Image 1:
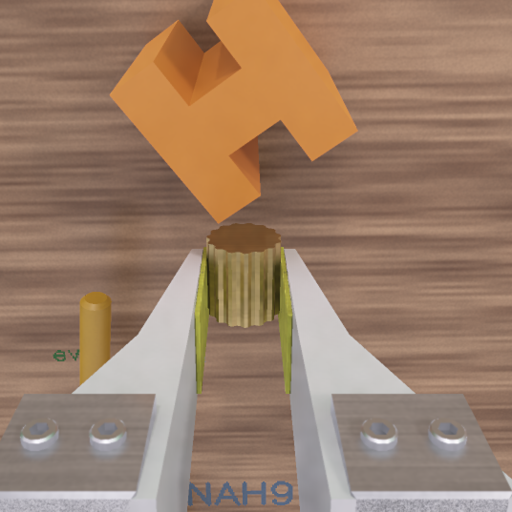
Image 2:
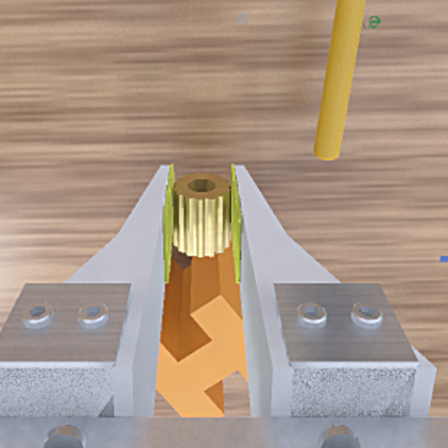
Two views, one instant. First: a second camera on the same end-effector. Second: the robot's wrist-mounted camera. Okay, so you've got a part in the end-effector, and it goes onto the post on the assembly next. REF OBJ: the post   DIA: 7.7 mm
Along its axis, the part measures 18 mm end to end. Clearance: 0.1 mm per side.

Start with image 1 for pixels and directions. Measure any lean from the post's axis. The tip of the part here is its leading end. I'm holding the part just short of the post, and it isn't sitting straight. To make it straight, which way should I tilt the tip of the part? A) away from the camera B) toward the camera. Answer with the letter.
A

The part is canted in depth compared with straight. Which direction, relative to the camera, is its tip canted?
Toward the camera

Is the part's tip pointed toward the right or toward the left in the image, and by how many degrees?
Toward the right, 5°

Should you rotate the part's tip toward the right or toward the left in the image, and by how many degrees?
Toward the left, 5°

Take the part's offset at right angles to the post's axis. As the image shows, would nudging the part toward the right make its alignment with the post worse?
Yes

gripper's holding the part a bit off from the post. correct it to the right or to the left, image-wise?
to the left

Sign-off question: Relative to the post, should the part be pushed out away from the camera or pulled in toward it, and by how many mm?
Out away from the camera, 13.5 mm
